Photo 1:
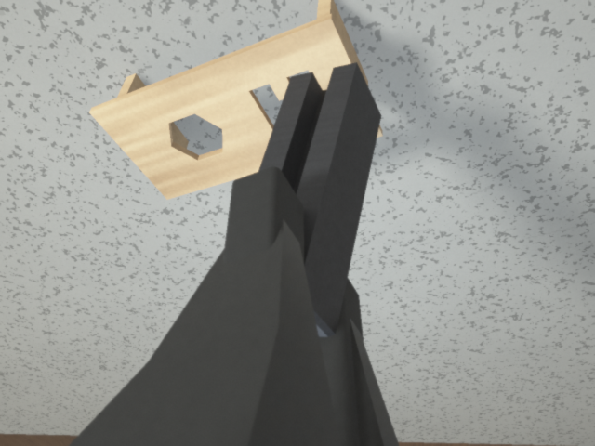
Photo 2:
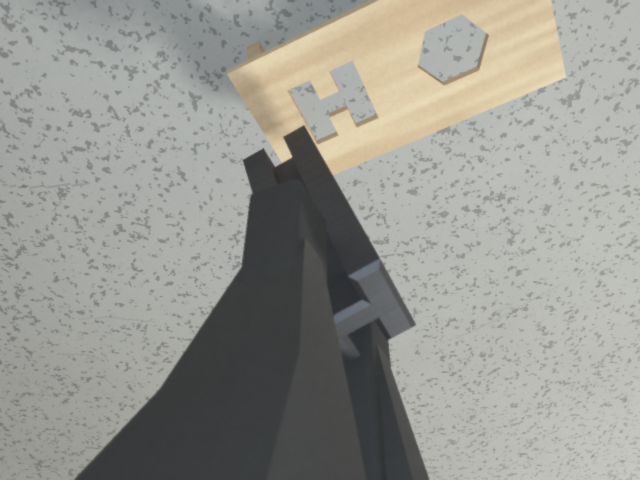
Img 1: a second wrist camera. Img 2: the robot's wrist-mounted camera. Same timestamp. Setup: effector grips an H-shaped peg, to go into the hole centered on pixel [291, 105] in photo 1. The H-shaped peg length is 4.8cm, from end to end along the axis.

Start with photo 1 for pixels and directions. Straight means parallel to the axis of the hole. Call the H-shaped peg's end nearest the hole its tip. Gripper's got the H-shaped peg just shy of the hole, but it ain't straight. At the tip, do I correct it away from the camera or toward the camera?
Away
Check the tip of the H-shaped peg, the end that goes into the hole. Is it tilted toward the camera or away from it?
Toward the camera
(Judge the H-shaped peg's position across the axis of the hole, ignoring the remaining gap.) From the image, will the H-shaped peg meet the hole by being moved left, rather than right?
Yes
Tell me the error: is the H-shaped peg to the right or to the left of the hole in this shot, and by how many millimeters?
To the right, 9.2 millimeters
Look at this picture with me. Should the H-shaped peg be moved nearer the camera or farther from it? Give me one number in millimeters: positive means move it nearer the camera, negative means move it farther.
-9.9 mm
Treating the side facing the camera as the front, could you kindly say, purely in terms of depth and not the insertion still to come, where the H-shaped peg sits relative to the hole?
In front of it
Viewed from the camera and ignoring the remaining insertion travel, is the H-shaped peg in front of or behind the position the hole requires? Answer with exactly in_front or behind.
in_front
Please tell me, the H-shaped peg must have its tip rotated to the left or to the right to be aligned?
To the left.
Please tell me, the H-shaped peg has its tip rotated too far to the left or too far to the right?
Too far to the right.
